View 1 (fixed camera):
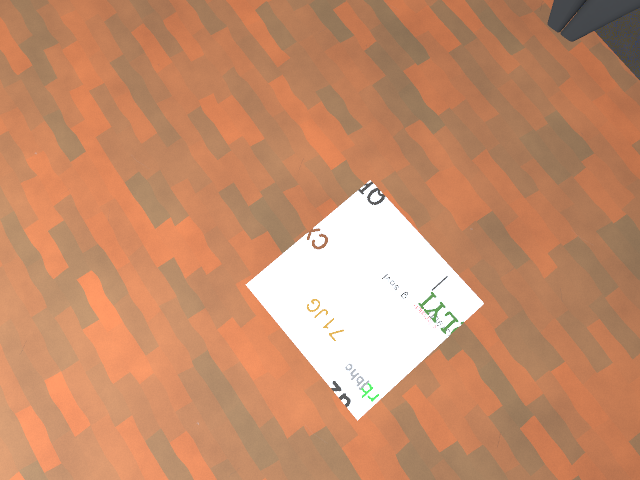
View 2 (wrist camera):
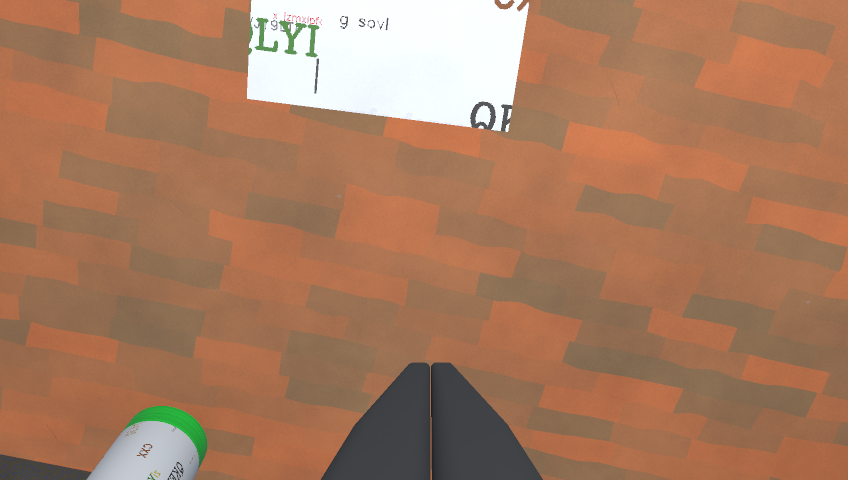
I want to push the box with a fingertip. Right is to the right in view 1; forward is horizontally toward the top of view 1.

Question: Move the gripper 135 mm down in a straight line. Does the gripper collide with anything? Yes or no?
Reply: No
